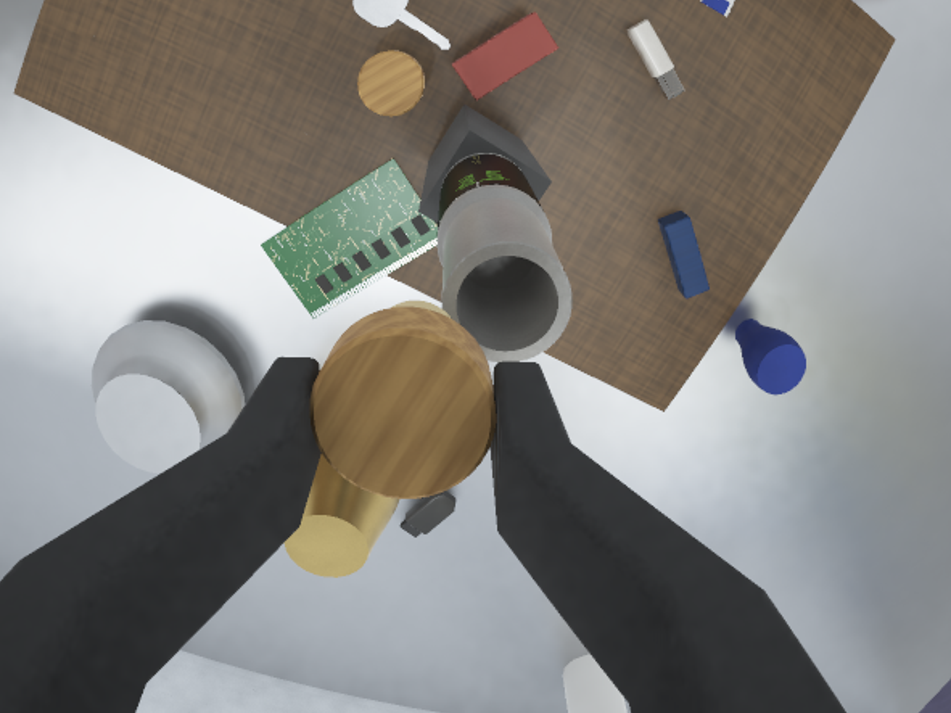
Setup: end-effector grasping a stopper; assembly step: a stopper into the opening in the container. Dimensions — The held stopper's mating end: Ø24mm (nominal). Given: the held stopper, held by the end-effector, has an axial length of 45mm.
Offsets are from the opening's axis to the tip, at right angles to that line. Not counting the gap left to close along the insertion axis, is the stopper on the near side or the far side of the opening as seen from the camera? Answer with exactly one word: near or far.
far

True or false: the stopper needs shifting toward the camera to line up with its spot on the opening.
True

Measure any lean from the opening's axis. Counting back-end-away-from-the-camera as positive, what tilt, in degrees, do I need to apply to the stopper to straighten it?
7.1 degrees

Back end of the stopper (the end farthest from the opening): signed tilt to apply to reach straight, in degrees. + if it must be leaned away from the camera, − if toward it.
7.1°

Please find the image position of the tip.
(415, 342)

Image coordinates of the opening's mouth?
(507, 304)

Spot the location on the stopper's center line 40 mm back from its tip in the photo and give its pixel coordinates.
(403, 409)

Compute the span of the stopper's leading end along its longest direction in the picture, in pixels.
87 px

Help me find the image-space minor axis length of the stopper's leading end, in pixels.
83 px

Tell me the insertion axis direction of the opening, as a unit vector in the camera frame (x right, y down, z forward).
[0.01, -0.38, 0.92]

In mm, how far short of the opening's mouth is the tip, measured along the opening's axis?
3.3 mm

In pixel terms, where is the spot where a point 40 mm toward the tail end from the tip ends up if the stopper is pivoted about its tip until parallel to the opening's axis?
(405, 433)

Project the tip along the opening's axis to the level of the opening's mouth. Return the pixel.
(416, 336)
